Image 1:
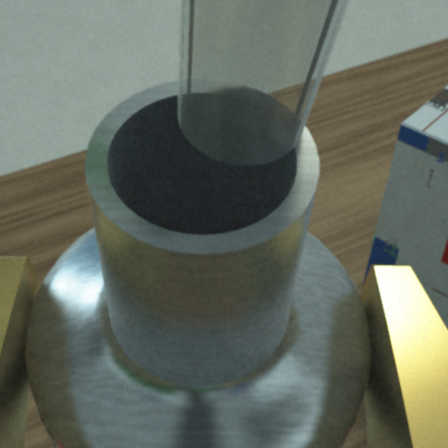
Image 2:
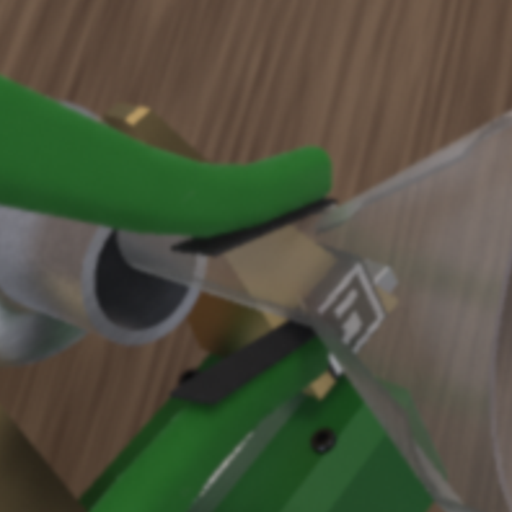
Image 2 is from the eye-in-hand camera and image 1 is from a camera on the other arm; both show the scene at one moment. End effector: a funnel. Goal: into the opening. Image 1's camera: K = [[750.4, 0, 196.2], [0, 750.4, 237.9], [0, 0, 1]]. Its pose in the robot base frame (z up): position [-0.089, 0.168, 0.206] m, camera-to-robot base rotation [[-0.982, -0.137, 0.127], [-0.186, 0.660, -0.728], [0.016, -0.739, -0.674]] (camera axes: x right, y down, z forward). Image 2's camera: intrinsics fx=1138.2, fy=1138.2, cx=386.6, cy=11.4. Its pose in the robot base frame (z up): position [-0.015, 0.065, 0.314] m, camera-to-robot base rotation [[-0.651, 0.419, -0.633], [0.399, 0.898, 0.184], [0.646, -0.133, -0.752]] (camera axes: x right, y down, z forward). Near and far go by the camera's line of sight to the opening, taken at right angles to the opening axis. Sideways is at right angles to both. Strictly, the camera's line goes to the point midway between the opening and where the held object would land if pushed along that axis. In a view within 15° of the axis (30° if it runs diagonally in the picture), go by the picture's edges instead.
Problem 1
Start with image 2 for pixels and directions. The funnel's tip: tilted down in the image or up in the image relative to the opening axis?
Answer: Down

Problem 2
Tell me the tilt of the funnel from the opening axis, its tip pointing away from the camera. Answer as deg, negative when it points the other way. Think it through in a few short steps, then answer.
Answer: If it were straight, the funnel would be seen about 37° from end-on
It's seen about 42° from end-on
Its back end leans 42 - 37 = 5° away from the camera, so its tip points towards the camera
So: -5

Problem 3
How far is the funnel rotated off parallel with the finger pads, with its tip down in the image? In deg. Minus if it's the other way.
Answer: 0

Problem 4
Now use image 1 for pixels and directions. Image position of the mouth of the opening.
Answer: (202, 158)

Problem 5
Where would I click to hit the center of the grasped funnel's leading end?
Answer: (240, 116)

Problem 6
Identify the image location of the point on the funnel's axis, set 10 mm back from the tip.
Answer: (256, 33)

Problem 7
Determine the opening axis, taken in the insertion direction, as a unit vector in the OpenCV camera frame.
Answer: [-0.01, 0.59, 0.81]

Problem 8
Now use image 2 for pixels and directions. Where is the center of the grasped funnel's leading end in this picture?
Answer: (151, 227)

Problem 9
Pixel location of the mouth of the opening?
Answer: (147, 269)

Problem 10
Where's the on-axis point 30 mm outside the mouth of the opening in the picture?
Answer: (288, 314)

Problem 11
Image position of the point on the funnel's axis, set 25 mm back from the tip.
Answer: (279, 255)

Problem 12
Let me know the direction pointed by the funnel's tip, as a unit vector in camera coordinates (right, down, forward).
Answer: [-0.78, -0.03, 0.62]

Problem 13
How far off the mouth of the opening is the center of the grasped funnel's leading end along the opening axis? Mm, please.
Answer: 0.6 mm

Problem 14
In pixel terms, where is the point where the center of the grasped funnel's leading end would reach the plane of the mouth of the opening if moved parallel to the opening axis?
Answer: (149, 226)

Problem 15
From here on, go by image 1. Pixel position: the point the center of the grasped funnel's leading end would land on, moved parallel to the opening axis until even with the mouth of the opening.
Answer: (240, 121)

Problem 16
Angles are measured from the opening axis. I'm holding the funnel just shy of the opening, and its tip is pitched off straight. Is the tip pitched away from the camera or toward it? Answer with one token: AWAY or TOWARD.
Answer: AWAY

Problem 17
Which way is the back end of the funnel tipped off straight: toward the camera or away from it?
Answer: The back end is tipped toward the camera.

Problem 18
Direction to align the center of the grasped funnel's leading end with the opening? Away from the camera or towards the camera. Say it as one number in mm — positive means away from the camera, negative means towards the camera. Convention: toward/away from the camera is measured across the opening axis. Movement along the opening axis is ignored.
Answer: -5.0

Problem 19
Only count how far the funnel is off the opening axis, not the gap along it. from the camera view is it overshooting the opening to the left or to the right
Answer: to the right

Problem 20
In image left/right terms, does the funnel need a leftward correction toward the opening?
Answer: Yes
